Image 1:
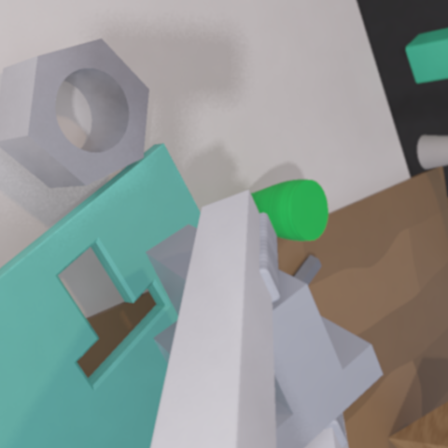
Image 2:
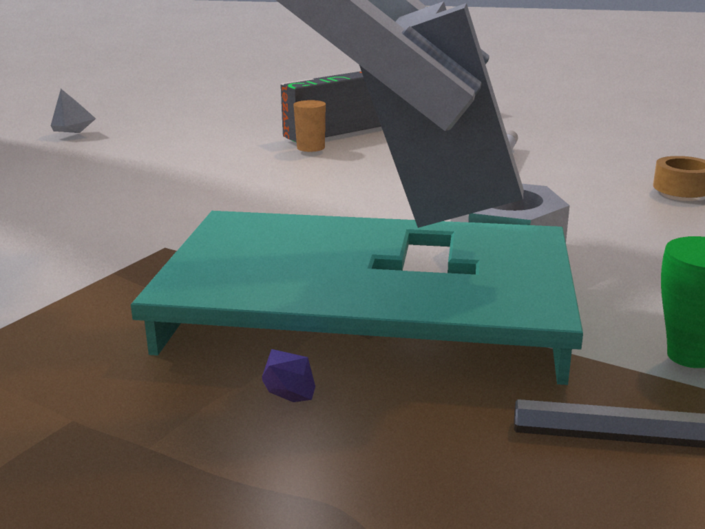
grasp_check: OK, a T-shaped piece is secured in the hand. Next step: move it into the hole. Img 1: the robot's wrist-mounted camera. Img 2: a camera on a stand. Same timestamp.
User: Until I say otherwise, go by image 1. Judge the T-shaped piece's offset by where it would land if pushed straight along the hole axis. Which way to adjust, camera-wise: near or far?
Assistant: Near.
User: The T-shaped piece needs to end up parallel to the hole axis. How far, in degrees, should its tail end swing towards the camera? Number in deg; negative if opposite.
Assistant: -13.5
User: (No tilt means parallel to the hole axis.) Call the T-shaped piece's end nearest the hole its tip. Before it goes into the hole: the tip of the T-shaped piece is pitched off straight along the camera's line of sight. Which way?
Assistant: Away from the lens
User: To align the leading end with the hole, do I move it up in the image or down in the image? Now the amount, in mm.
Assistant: 8.0 mm down
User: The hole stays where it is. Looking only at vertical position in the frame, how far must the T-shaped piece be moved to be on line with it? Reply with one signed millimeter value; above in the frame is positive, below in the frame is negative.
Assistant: -8.0 mm
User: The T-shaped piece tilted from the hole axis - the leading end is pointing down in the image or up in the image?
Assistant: Up
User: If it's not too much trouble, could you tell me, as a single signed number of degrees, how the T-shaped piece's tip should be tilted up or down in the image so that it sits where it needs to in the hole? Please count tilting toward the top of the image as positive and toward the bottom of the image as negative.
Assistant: -14.7°
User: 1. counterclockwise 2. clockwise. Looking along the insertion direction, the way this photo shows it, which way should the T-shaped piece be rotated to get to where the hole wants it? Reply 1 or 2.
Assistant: 1
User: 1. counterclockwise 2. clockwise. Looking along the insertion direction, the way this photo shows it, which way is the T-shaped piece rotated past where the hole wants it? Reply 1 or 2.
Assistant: 2
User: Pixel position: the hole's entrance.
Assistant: [107, 302]
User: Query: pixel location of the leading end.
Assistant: [190, 284]
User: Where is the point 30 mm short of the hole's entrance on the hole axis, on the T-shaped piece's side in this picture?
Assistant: [174, 312]
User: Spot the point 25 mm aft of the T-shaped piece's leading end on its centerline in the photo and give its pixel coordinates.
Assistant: [232, 313]
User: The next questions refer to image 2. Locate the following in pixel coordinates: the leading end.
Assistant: [473, 194]
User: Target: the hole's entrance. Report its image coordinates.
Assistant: [426, 249]
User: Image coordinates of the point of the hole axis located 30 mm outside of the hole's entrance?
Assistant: [429, 161]
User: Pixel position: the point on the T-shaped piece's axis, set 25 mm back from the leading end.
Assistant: [448, 120]
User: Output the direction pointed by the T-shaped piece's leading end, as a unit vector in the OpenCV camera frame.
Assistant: [0.35, 0.87, 0.34]
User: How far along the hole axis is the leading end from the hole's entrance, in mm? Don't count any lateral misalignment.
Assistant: 21.0 mm
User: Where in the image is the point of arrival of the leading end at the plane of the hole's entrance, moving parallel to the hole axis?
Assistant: [469, 256]
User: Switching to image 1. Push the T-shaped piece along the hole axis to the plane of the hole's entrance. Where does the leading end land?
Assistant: [144, 279]
